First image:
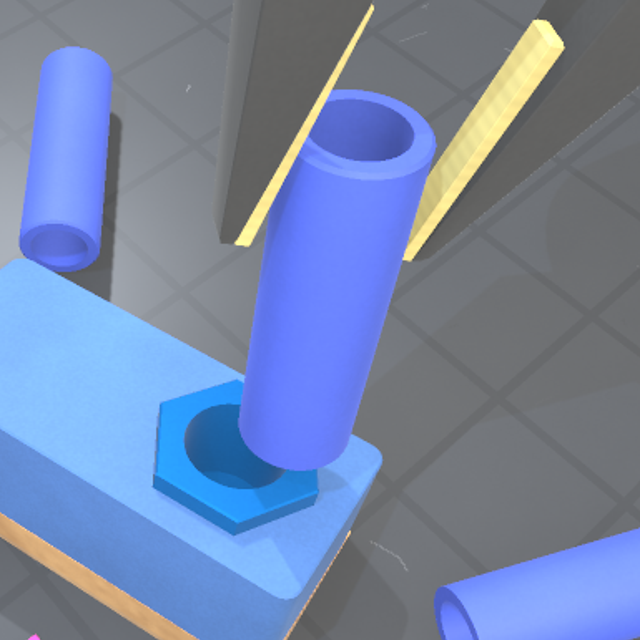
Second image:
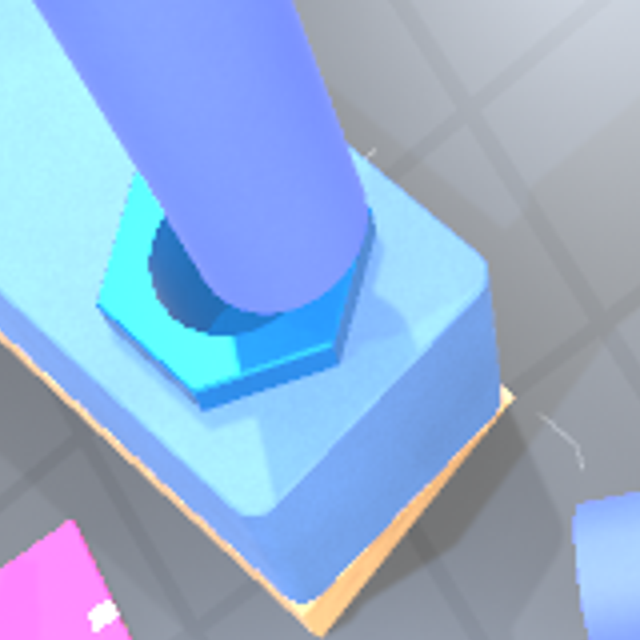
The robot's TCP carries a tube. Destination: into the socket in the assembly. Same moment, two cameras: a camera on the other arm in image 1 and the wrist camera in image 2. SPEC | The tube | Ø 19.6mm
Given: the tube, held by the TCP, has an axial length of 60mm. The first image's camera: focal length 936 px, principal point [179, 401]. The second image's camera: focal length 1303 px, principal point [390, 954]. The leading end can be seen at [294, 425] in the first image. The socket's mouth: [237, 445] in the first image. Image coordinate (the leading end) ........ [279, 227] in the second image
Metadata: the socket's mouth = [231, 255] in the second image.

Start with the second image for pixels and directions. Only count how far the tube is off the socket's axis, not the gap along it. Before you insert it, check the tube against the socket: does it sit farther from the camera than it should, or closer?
Closer
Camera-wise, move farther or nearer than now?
Farther
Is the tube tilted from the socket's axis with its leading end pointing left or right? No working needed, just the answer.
Right
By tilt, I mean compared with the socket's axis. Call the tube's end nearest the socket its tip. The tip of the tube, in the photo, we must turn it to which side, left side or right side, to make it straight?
left
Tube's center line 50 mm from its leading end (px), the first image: [345, 192]
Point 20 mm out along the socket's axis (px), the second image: [178, 128]
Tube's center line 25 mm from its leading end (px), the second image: [191, 46]
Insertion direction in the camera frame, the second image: [0.14, 0.11, 0.98]
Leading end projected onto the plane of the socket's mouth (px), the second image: [297, 276]
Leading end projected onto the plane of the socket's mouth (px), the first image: [283, 455]
